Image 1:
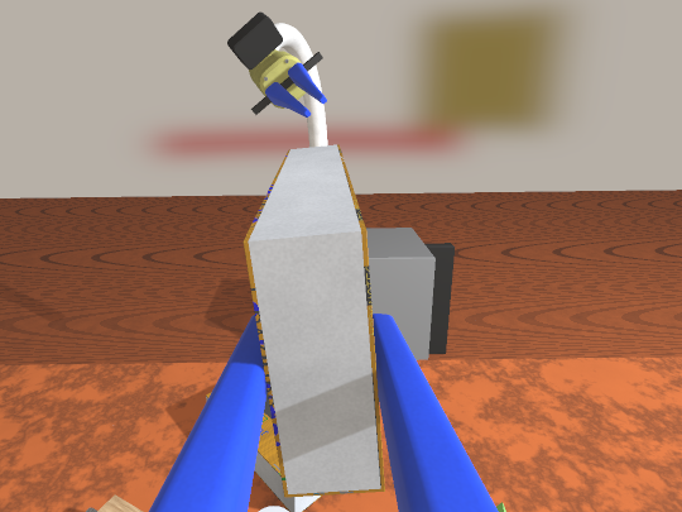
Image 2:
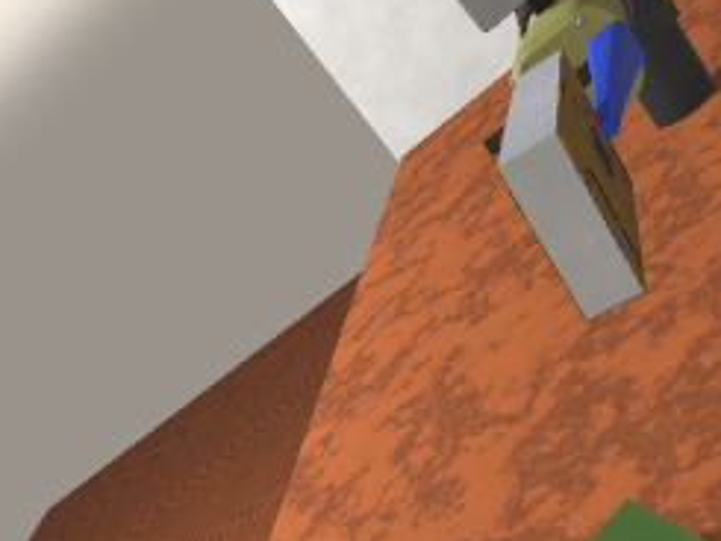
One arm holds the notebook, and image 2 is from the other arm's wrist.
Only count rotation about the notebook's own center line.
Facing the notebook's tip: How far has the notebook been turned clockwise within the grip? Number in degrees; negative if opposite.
5

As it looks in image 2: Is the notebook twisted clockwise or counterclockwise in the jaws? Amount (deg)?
Clockwise, 5 deg

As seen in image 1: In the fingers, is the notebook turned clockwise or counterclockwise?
Counterclockwise

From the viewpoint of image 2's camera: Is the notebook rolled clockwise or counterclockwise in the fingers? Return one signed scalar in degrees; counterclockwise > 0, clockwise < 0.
-5
